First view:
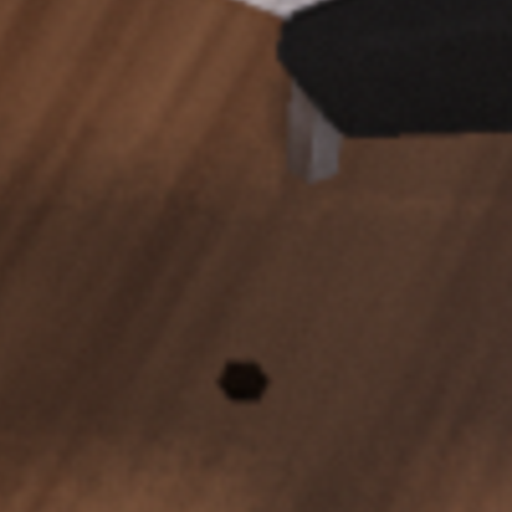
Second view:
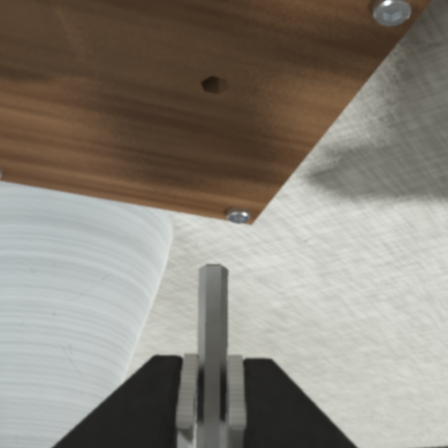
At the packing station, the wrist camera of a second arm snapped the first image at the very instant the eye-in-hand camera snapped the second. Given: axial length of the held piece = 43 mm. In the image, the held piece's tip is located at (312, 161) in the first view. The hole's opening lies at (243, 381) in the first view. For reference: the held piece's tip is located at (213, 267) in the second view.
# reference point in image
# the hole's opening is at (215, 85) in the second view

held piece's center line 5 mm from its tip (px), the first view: (315, 126)
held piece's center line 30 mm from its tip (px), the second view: (211, 438)
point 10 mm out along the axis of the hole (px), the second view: (213, 129)
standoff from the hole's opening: 38.3 mm
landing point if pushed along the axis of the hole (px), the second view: (220, 84)
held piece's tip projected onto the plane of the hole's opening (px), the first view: (245, 389)
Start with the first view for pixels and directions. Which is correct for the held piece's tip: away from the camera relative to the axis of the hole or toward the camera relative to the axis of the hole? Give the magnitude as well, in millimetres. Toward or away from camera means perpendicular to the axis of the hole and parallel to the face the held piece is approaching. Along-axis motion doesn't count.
toward, 0.9 mm
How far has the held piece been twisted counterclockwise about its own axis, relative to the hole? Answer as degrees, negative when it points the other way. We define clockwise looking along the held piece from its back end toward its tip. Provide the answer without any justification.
17
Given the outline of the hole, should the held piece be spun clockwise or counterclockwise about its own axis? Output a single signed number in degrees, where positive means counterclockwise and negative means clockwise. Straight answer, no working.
-17
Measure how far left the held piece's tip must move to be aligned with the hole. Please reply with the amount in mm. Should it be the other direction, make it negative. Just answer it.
0.5
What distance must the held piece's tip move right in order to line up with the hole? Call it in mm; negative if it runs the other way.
-0.5
